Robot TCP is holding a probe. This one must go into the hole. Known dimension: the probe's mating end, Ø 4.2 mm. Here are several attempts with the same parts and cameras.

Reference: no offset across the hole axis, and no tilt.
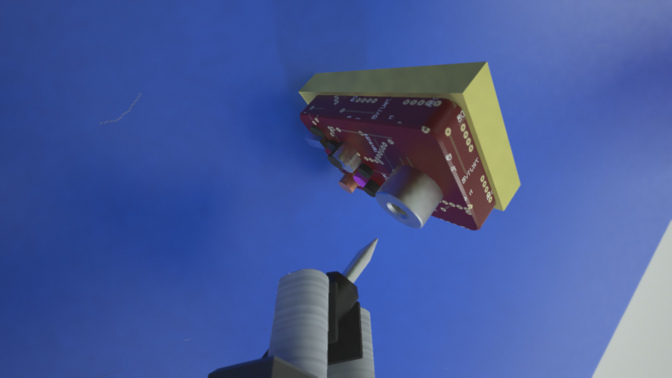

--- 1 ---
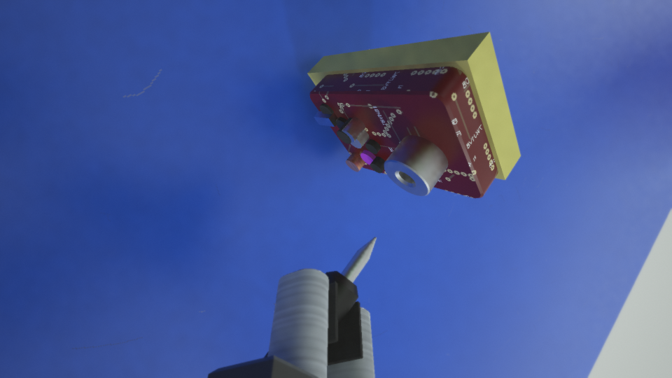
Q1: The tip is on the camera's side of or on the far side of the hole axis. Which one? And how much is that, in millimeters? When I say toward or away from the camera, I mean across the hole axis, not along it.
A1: 2 mm to the camera's side
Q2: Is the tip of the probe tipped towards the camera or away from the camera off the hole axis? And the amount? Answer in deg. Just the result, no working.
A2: 1° towards
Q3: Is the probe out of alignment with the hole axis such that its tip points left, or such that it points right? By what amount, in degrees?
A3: 1° left
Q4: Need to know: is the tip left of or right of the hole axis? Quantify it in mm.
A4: 3 mm right
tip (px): (375, 237)
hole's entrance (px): (405, 179)

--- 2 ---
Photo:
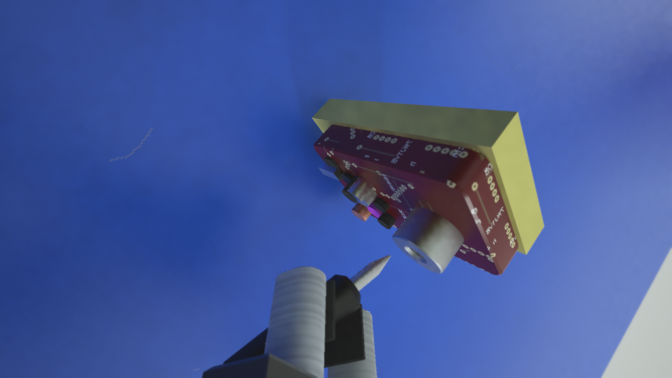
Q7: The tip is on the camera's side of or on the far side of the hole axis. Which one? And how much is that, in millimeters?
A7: 2 mm to the far side
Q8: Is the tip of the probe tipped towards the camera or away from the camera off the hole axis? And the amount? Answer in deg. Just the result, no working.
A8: 9° away
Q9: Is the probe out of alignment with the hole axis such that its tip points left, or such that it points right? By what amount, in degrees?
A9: 12° right
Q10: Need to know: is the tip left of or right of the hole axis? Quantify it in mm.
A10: 6 mm left
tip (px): (390, 255)
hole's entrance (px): (415, 255)

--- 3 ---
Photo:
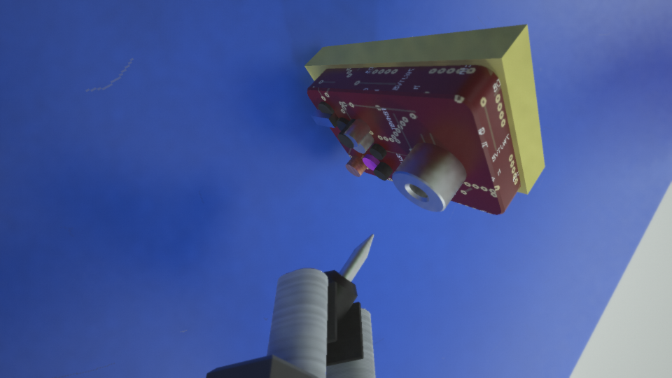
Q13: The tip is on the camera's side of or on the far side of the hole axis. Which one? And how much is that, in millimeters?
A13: 6 mm to the far side
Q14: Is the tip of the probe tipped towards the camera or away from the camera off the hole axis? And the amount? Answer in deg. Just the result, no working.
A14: 5° towards
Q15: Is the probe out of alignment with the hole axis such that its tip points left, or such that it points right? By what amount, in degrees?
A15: 3° left
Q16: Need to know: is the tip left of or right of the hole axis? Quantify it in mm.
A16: 3 mm left
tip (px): (373, 234)
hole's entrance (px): (416, 193)

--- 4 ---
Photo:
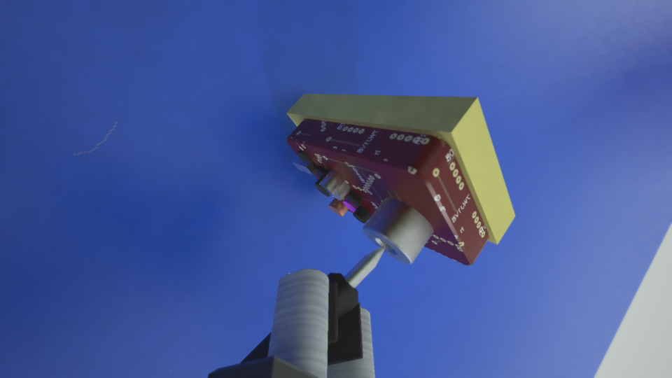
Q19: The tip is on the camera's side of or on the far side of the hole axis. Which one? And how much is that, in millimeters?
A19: 1 mm to the camera's side
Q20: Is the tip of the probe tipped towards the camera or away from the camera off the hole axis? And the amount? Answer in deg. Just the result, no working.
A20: 7° towards
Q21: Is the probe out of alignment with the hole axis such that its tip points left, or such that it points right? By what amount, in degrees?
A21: 8° right
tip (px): (385, 245)
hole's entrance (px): (385, 246)

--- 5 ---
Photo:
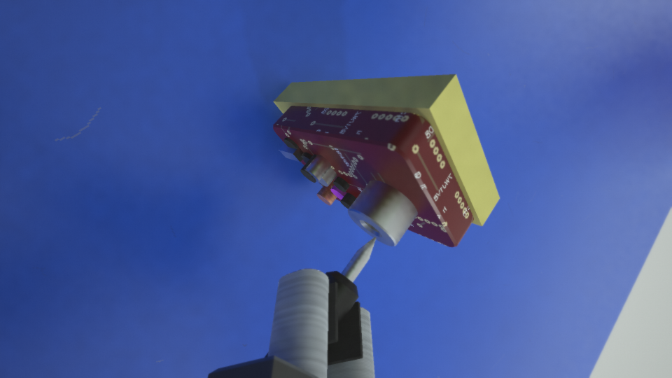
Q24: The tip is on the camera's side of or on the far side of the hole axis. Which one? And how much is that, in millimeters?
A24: 3 mm to the far side
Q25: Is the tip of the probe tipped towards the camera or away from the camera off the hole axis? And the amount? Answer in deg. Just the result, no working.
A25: 0°
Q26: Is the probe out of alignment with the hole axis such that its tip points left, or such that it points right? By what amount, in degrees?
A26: 1° left
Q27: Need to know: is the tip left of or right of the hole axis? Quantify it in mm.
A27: 3 mm right
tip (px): (375, 237)
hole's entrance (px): (370, 228)

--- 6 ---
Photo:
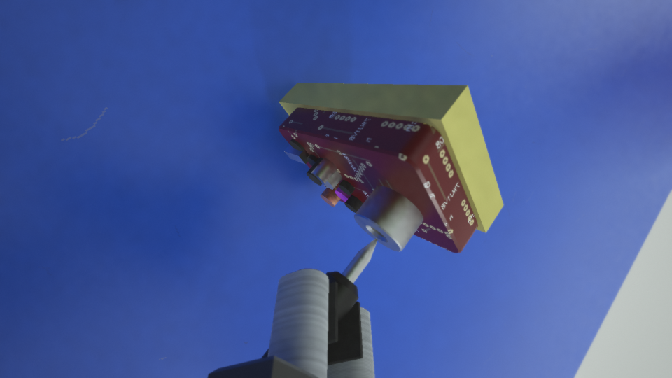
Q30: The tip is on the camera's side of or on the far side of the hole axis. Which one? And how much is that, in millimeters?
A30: 1 mm to the far side
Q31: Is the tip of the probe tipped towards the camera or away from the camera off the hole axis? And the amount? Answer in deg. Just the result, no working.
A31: 0°
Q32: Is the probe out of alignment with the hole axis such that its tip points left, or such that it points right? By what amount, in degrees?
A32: 0°
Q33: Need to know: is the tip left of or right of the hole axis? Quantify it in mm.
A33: 1 mm right
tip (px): (377, 238)
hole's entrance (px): (376, 233)

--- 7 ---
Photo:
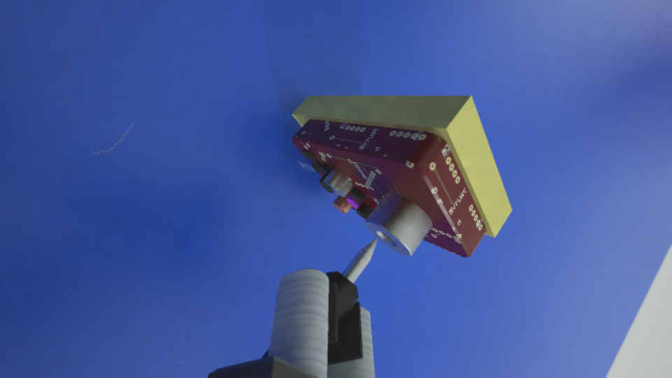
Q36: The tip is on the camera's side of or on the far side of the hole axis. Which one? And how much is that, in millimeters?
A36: 2 mm to the camera's side
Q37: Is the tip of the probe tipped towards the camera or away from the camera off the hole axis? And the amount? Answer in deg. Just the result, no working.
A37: 0°
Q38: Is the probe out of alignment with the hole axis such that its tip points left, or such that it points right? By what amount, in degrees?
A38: 0°
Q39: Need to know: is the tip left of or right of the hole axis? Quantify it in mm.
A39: 2 mm left
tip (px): (377, 238)
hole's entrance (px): (387, 239)
